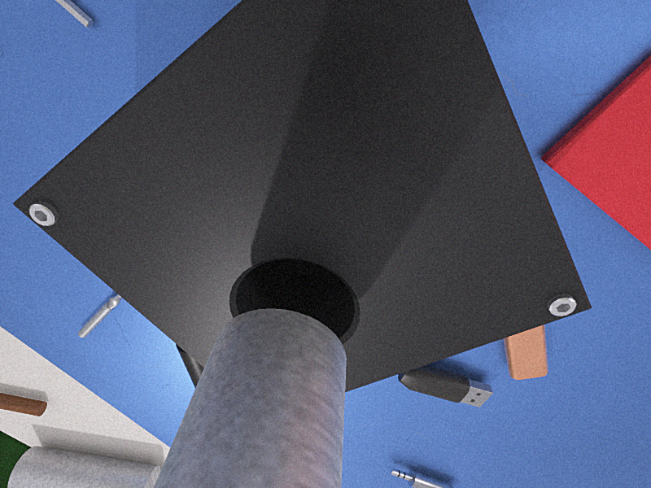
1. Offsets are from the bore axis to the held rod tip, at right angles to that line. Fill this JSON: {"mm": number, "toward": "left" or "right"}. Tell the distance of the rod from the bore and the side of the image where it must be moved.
{"mm": 0.7, "toward": "right"}
